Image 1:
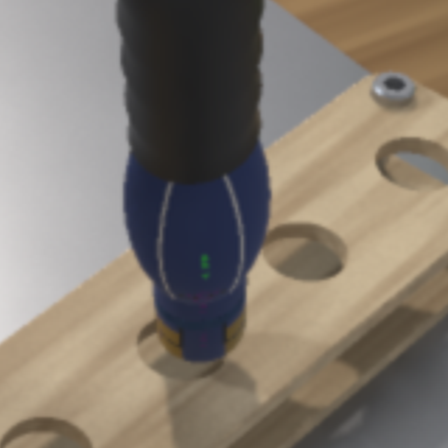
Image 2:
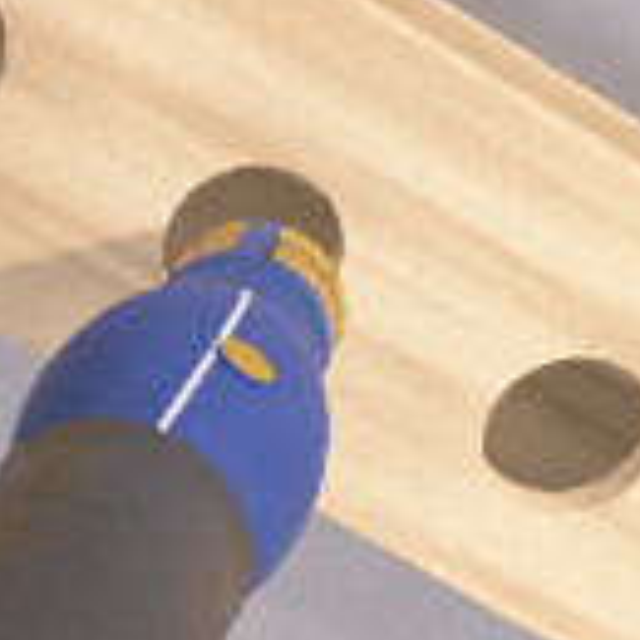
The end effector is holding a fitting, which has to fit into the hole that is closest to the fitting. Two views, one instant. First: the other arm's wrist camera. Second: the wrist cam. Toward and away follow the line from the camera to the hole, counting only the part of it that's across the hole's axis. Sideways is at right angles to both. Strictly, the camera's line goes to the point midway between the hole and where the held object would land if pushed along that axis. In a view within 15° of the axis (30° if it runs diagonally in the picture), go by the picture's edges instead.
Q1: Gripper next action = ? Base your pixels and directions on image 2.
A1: Swing the fitting's back end 14° right and 13° farther from the camera, pivoting on its tip. Move the fitting 0.7 mm right and 1.7 mm closer to the camera. Then slide it straight in.
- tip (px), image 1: [200, 325]
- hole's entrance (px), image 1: [181, 347]
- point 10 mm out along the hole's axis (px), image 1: [193, 290]
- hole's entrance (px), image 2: [252, 249]
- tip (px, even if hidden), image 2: [258, 303]
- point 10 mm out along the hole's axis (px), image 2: [274, 315]
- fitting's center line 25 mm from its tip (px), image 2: [179, 435]
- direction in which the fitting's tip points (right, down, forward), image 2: [0.34, -0.29, 0.89]
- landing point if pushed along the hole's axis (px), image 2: [249, 274]
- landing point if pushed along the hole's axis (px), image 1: [195, 350]
